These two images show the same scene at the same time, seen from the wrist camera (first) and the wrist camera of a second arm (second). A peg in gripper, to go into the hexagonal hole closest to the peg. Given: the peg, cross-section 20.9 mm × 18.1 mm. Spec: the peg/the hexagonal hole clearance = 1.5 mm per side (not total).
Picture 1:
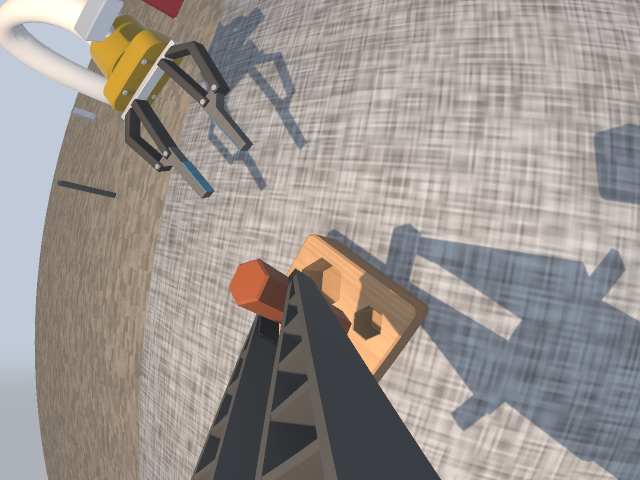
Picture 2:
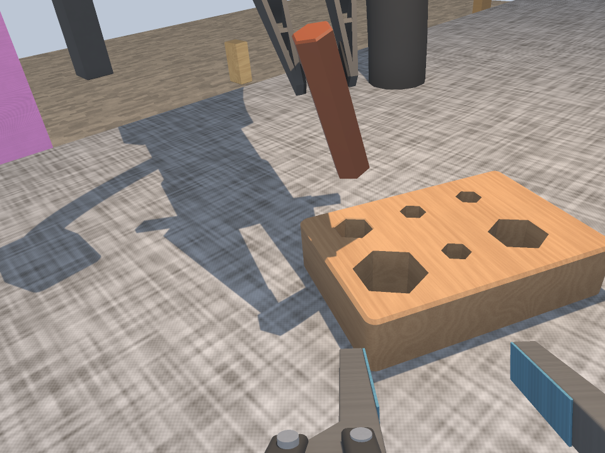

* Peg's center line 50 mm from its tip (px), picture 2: (330, 95)
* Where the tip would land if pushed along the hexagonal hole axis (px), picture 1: (366, 322)
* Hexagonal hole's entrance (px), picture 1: (366, 323)
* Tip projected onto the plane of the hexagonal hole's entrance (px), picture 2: (353, 228)
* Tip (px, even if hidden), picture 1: (336, 327)
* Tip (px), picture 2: (352, 169)
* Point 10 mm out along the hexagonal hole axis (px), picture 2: (353, 213)
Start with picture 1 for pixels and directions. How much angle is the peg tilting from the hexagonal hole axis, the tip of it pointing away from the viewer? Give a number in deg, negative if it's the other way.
7.6
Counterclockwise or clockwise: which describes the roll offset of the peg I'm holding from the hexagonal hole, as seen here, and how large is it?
Clockwise, 11.1°.
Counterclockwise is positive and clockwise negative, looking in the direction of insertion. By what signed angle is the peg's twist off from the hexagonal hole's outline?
-11.1°
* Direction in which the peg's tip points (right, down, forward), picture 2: [0.30, 0.67, 0.68]
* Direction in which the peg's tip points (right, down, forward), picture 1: [0.46, 0.42, 0.78]
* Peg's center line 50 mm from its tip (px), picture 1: (292, 304)
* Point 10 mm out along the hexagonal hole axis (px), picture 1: (360, 324)
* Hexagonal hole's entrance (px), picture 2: (353, 227)
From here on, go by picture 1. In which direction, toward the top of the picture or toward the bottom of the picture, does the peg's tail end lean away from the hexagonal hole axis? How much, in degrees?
Up, 15.9°
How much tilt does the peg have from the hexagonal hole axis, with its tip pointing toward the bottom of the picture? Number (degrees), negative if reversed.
15.9
